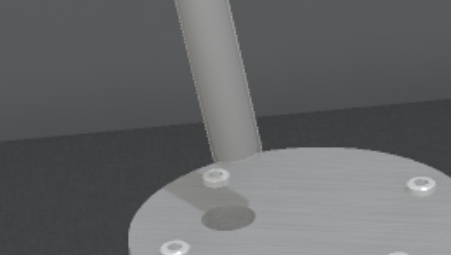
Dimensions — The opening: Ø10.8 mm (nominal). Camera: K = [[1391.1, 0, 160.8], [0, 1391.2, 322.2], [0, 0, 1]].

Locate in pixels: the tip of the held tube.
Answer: (238, 159)
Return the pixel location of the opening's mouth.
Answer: (228, 217)
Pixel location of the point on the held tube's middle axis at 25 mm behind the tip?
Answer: (209, 32)
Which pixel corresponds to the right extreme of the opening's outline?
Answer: (255, 215)
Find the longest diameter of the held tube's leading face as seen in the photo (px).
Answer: 45 px
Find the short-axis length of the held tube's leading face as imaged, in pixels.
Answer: 12 px
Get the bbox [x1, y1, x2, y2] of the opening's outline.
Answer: [201, 205, 255, 230]
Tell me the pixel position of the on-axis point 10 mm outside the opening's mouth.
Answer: (224, 171)
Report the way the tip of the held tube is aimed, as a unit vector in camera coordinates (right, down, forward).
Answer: [0.24, 0.90, 0.36]
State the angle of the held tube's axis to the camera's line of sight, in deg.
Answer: 75°
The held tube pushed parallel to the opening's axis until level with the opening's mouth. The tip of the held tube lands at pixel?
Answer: (243, 216)
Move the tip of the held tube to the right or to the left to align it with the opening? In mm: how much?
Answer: left, 2.9 mm
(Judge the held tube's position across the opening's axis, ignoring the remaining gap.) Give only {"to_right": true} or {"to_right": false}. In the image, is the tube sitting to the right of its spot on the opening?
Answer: {"to_right": true}
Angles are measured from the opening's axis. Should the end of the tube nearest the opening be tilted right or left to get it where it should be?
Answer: left
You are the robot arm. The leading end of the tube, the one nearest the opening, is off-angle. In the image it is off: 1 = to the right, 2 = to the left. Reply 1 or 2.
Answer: 1
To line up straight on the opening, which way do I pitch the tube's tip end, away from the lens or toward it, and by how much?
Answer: Away from the lens, 10°
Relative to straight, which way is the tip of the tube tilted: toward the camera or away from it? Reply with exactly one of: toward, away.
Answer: toward
